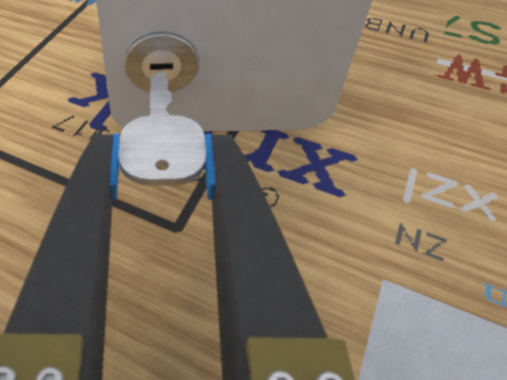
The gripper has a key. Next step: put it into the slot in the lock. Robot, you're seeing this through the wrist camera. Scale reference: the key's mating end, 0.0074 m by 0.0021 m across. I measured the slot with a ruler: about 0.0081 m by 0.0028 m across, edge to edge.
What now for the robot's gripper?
It's lined up and straight, so guide it straight in.
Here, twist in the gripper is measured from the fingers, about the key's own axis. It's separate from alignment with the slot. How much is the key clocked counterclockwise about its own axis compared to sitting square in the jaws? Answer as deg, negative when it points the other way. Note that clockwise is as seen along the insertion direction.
2
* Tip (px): [161, 74]
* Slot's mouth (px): [161, 66]
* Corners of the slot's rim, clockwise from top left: [149, 63], [173, 62], [173, 69], [149, 70]
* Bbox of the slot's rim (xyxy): [149, 62, 173, 70]
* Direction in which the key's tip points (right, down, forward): [0.02, -0.76, 0.65]
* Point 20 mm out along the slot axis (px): [161, 106]
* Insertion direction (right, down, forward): [0.02, -0.76, 0.65]
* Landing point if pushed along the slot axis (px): [161, 66]
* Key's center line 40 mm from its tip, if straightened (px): [162, 164]
